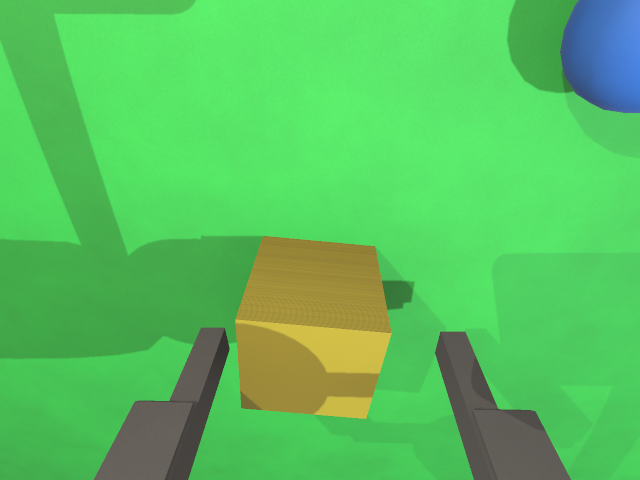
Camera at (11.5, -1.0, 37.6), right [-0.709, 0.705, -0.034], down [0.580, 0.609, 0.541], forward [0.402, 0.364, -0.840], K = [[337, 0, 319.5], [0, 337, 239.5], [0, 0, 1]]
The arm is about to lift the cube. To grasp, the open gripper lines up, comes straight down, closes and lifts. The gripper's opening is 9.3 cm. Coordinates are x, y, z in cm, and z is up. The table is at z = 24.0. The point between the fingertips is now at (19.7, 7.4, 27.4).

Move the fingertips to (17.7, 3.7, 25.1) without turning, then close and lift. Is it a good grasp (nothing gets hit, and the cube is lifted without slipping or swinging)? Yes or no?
No

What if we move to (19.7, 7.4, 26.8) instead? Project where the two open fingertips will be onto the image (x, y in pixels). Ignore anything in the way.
(231, 327) and (433, 330)

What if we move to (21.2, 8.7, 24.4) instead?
(244, 318) and (413, 320)

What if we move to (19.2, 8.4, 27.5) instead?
(252, 343) and (460, 347)
